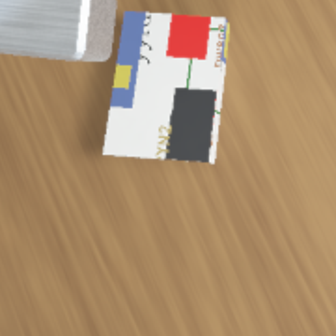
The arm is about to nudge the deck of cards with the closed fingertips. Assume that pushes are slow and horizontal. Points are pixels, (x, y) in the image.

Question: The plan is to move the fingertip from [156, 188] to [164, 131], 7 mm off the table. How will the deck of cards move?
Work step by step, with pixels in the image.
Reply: In the image, it goes mostly up.
The center of mass is at [169, 86].
The push's line passes through the center of mass.
Pushing up, through the center of mass, slides it with almost no turn.
Answer: It slides along with almost no turn.
